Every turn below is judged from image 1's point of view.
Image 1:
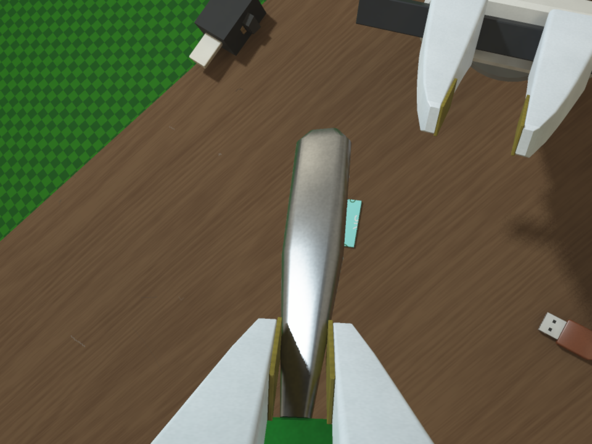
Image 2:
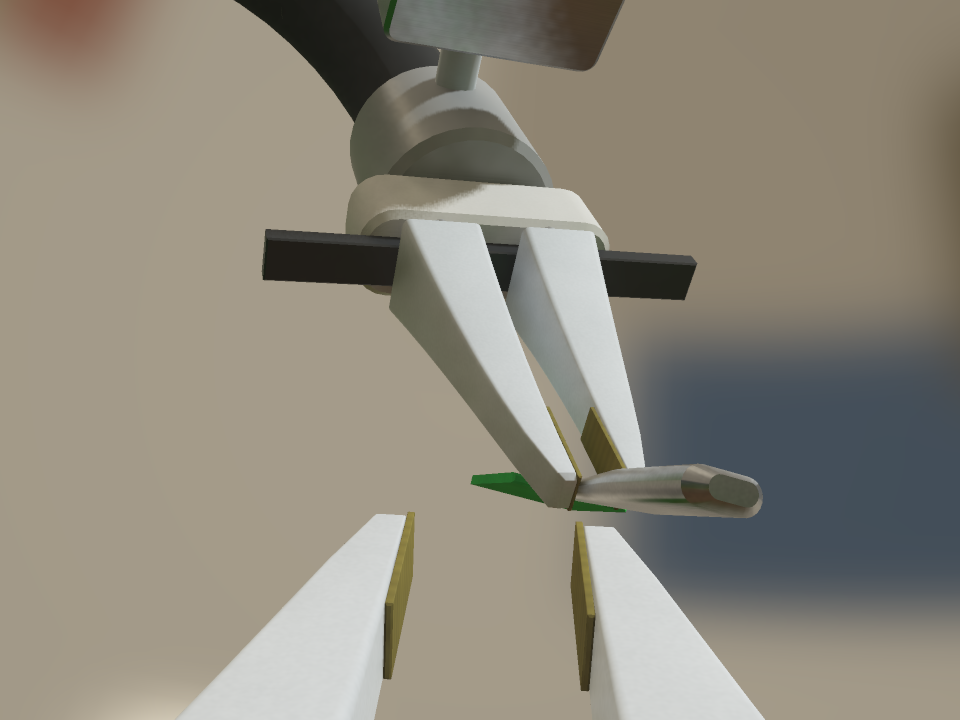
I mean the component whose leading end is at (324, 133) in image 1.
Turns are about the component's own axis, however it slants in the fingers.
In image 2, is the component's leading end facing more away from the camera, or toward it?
toward
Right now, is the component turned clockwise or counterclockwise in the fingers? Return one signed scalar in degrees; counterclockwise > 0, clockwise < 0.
+15
